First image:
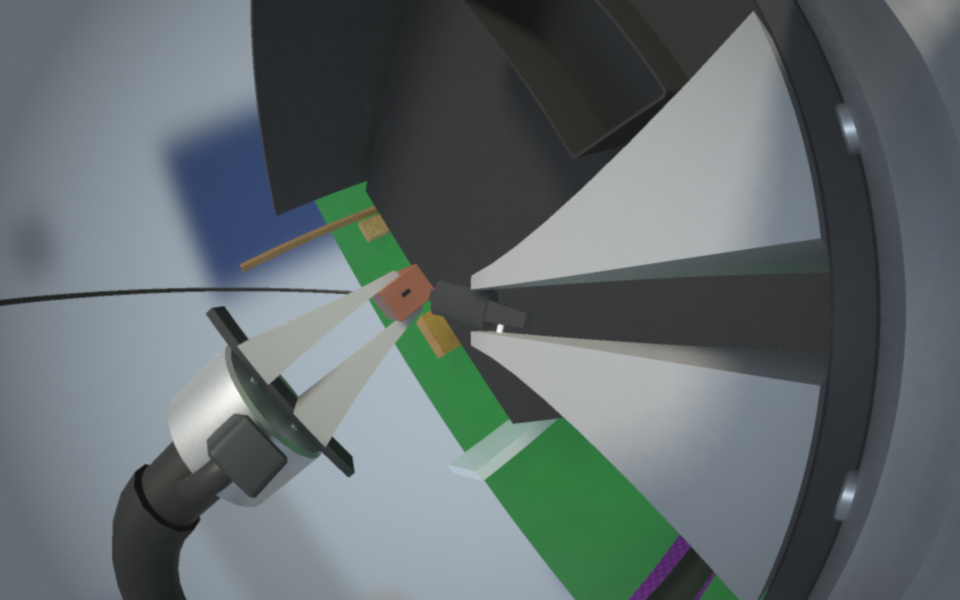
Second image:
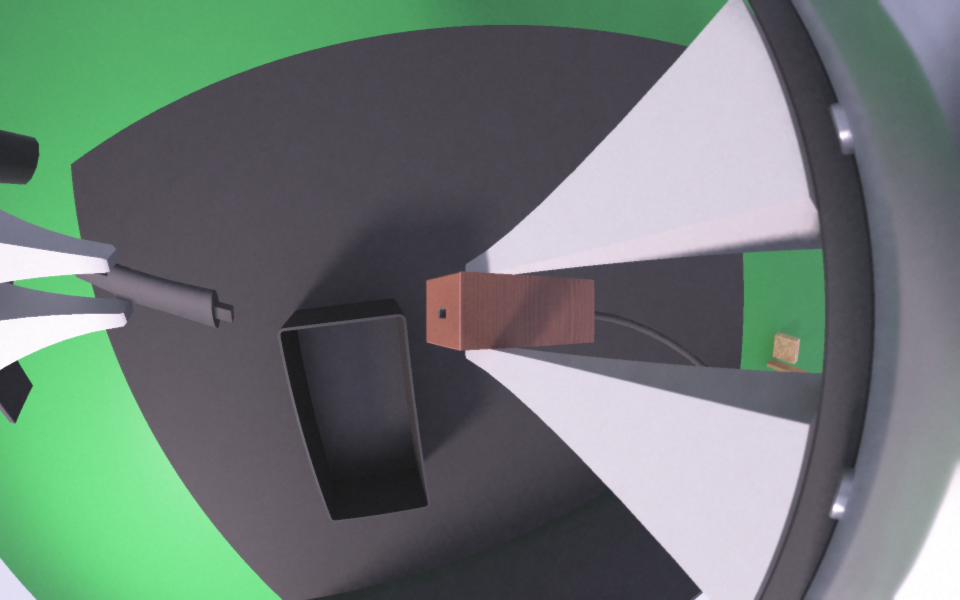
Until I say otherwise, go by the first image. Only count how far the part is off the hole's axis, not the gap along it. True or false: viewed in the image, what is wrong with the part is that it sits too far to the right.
False
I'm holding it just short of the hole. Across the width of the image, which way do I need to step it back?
To the right.
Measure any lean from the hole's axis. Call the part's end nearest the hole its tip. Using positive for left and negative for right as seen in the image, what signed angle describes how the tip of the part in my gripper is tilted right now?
11.3°
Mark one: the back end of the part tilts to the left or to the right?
right
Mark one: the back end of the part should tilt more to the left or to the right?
left
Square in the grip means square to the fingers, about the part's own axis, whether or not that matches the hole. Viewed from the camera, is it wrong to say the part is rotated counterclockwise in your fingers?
Yes
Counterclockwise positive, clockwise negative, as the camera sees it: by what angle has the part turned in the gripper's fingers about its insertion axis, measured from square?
-9.8°
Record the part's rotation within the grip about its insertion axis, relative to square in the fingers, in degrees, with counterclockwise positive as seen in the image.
-9.8°
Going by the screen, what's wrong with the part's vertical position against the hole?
It's low
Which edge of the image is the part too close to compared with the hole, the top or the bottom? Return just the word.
bottom
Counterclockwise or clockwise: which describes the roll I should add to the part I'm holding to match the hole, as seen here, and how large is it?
Clockwise, 40.7°.
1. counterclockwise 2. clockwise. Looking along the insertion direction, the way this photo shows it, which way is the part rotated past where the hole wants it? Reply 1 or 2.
1
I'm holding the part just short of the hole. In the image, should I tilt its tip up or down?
Down
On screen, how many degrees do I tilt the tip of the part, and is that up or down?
7.6°, down
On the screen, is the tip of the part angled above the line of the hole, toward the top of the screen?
Yes
